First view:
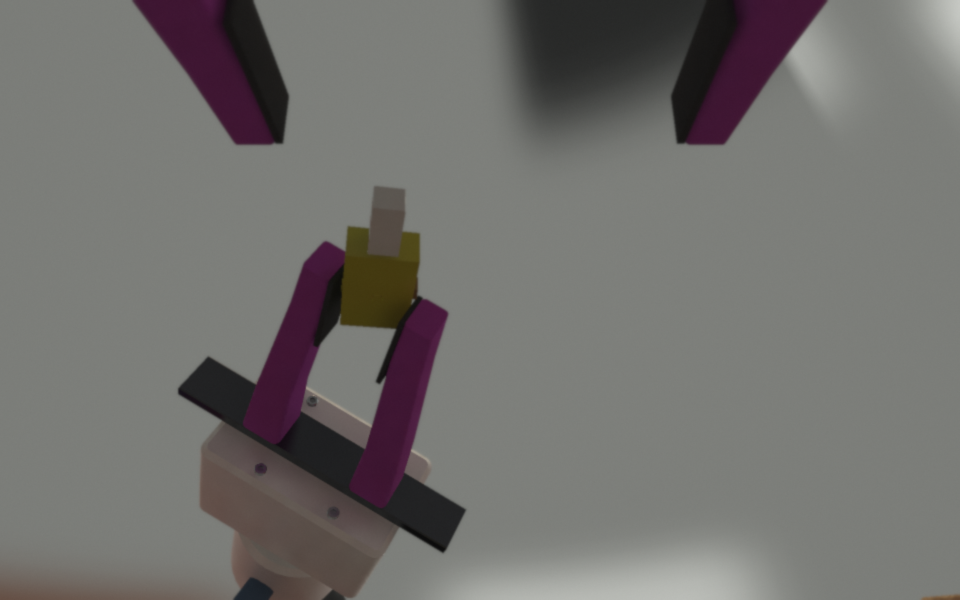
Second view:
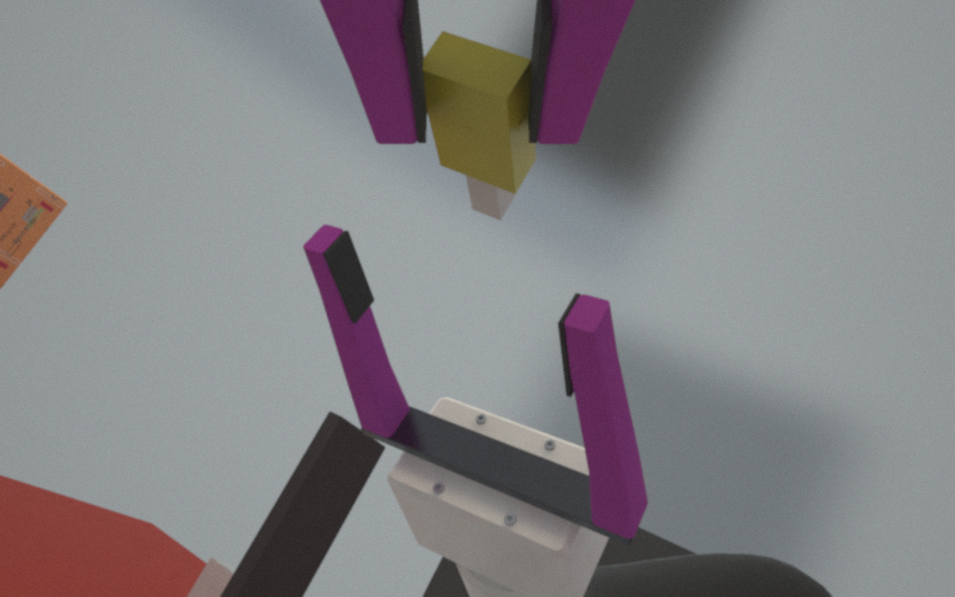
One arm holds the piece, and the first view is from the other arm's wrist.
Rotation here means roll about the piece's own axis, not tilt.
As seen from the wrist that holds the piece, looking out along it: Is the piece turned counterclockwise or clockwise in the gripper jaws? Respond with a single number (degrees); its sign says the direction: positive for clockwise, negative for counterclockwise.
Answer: 28
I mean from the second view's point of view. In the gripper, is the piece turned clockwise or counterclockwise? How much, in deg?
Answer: 28 degrees clockwise
